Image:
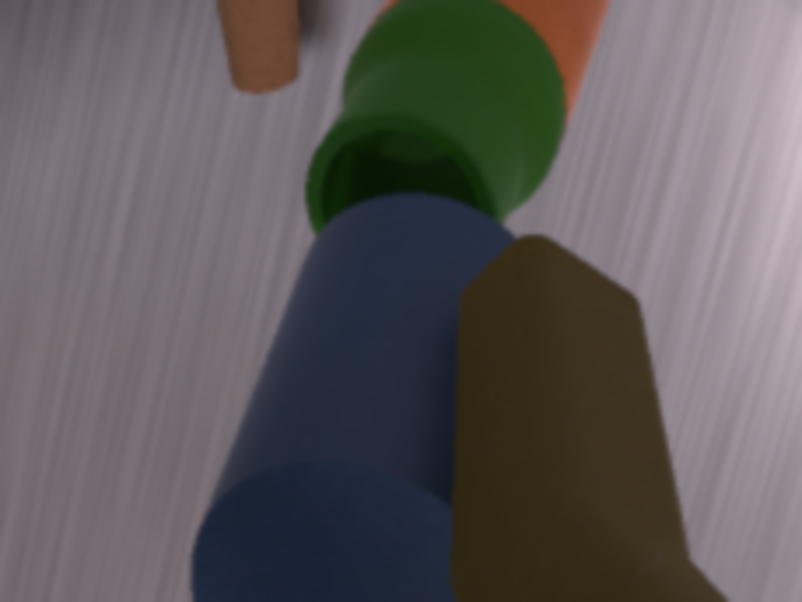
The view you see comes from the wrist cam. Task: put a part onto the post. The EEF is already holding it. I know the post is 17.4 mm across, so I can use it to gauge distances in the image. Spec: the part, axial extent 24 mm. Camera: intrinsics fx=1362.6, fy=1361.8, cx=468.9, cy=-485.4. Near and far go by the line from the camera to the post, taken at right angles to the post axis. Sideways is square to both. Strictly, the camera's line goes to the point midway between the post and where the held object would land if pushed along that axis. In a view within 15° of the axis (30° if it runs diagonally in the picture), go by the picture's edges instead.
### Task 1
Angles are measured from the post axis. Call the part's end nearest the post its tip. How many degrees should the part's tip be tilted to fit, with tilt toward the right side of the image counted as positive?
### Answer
7°
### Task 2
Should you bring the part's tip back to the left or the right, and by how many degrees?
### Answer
The right, 7°
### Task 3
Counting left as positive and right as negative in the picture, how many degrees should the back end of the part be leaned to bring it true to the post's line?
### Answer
7°
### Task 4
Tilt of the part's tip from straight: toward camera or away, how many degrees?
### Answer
Toward, 4°
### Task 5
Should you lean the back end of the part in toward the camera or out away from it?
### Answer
toward
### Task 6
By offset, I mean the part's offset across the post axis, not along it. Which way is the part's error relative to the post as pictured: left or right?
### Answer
Right
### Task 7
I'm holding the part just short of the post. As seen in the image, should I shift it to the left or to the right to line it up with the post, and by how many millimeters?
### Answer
To the left, 5.4 mm
